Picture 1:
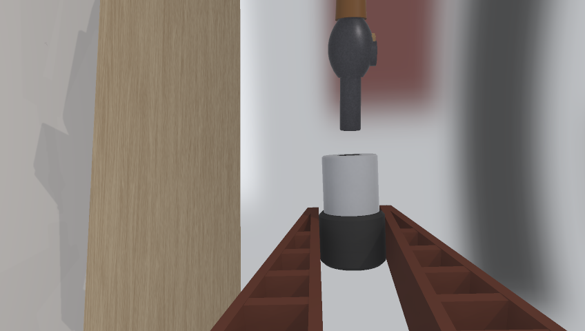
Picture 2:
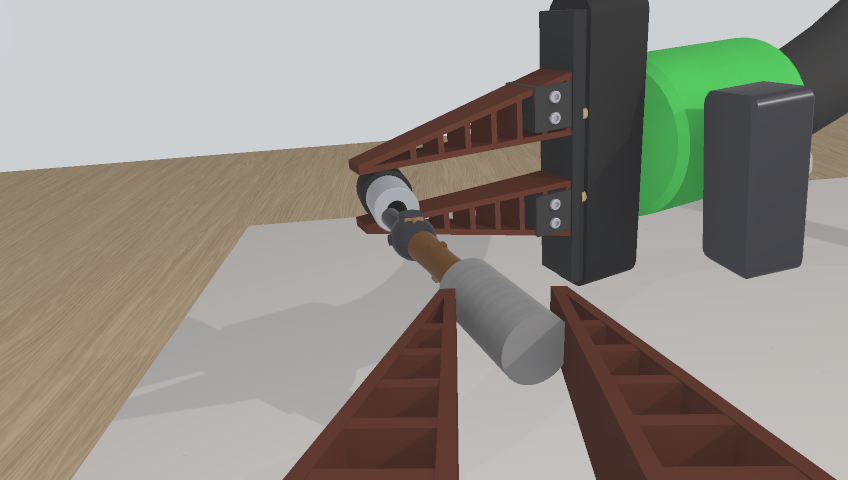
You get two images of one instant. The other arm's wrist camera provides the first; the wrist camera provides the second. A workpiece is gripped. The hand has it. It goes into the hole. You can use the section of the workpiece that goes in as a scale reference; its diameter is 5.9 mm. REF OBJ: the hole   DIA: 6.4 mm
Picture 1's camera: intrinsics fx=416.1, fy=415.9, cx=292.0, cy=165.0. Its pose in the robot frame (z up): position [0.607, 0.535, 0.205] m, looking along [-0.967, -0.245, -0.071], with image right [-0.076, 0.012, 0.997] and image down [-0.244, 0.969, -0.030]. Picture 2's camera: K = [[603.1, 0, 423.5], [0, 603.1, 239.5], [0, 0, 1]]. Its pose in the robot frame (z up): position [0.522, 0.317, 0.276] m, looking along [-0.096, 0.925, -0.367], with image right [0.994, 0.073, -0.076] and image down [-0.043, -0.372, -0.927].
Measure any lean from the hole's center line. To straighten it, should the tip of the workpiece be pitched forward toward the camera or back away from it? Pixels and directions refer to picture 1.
The tip should be pitched forward toward the camera.
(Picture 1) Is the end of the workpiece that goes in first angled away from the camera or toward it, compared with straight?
away
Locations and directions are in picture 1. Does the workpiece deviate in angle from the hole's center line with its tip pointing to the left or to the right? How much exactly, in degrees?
2° left
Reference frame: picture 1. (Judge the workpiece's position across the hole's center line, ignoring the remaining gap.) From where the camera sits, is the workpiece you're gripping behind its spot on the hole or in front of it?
Behind
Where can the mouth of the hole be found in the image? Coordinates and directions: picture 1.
(349,154)
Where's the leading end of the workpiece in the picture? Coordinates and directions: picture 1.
(350,130)
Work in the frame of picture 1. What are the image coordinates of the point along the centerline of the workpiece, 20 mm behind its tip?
(350,58)
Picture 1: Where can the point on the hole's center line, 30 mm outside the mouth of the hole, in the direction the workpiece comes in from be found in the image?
(345,46)
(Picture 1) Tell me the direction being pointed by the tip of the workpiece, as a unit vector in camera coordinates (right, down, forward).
[0.02, 0.98, 0.18]
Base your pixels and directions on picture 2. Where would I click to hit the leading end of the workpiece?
(390,216)
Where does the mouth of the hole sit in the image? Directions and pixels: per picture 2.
(396,210)
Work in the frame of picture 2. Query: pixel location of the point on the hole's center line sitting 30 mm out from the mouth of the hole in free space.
(418,242)
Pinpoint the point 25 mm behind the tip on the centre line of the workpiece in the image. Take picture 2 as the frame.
(416,240)
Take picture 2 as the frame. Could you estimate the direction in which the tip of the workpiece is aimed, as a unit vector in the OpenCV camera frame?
[-0.34, -0.30, 0.89]
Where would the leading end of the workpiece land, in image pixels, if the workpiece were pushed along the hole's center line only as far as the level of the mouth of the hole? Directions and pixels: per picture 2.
(385,210)
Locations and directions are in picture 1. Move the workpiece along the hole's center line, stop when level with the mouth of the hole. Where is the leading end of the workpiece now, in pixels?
(351,154)
